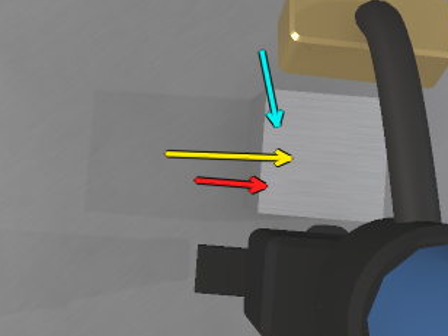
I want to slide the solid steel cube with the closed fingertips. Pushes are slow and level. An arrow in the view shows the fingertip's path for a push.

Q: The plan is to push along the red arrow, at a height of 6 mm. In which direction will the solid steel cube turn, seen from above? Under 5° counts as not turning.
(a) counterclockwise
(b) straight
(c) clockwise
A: a
